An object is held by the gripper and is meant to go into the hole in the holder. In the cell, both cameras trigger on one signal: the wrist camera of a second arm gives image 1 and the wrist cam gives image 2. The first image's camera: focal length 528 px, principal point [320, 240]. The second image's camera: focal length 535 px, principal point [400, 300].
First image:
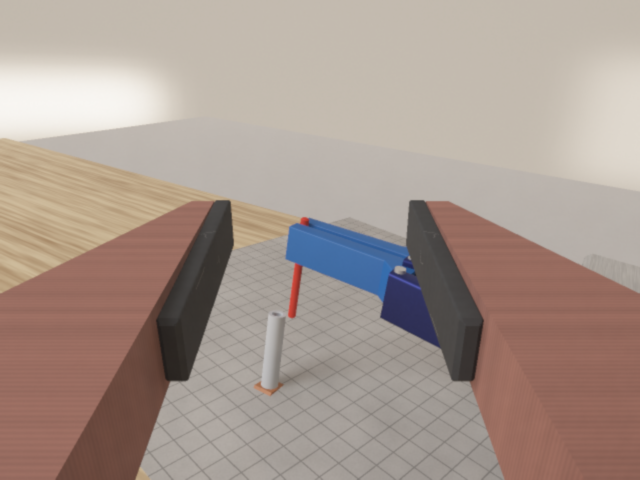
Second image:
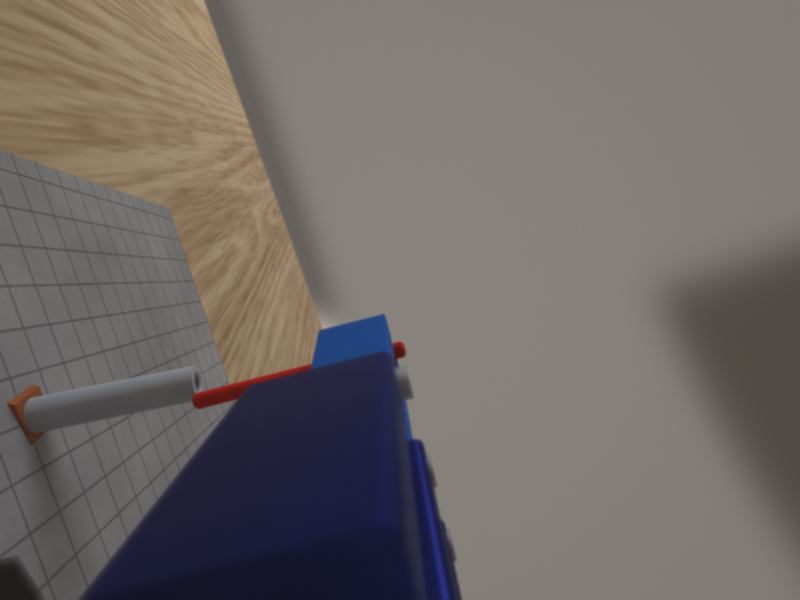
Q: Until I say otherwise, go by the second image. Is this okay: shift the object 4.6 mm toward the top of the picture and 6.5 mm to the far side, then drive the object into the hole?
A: Not yet. Swing the object's back end 3° toward the bottom of the picture and 5° to the far side, pivoting on its tip. Then make that move, and slide it straight in.
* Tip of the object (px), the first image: [291, 317]
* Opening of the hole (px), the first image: [277, 313]
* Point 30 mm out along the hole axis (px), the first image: [283, 259]
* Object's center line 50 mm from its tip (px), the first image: [304, 226]
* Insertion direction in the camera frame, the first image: [-0.12, 0.96, 0.26]
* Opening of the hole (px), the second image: [198, 382]
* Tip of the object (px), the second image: [194, 401]
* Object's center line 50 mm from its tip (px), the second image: [387, 353]
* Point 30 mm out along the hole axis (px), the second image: [310, 360]
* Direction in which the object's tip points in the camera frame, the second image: [-0.97, 0.25, 0.01]
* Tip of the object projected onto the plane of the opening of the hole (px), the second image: [193, 402]
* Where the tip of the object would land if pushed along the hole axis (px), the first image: [291, 317]
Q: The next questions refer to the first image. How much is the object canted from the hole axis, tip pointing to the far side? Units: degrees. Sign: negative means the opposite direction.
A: 6
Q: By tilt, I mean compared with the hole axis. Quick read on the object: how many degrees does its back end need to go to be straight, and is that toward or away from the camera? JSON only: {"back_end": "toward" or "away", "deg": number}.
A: {"back_end": "away", "deg": 6}
